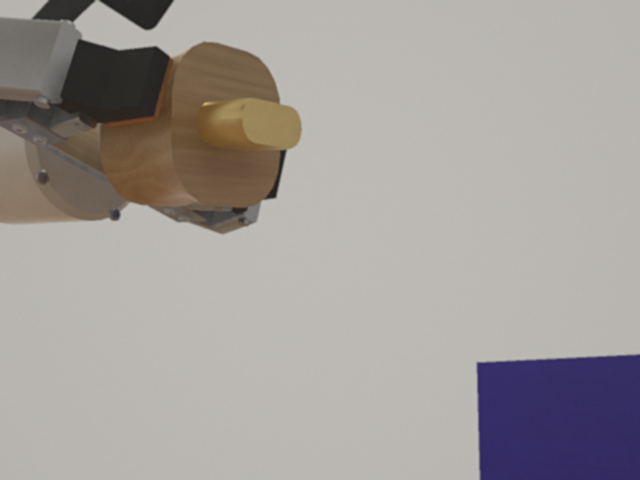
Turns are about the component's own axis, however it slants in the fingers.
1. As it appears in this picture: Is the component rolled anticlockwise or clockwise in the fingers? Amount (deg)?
20.4° anticlockwise

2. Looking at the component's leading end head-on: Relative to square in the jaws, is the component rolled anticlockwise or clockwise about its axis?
anticlockwise
